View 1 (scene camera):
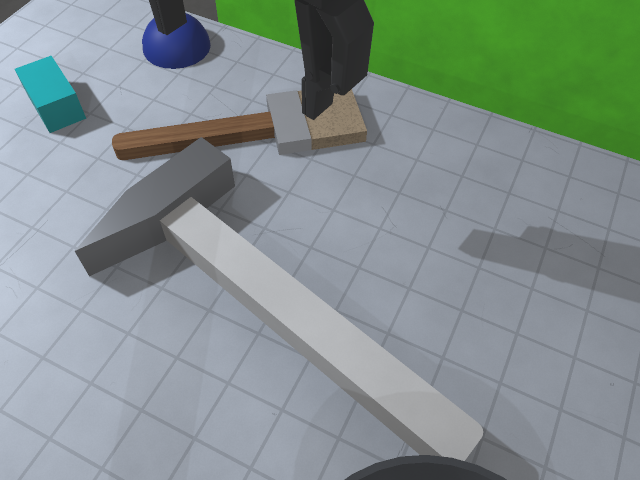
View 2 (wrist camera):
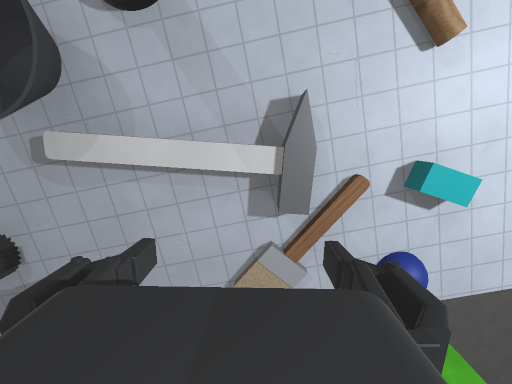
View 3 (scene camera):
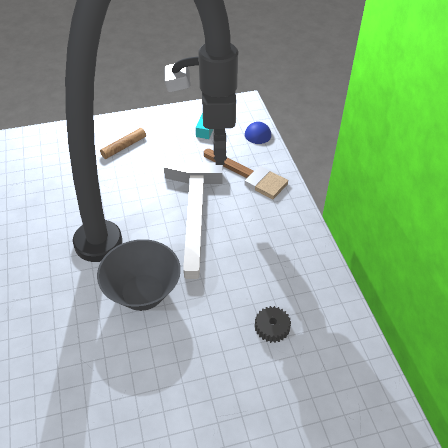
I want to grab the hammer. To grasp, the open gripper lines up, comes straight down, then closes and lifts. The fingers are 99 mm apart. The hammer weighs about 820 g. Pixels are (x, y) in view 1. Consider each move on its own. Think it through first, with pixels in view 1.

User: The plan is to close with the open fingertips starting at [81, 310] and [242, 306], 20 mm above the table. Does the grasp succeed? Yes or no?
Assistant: Way in: a finger hits the hammer at [247, 293].
Answer: No

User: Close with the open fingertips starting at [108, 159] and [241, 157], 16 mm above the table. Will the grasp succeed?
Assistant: Way in: clear.
The fingers overlap it by 15 mm from their tips.
They meet a corner or a slope.
That's too steep for friction to hold.
Answer: No.
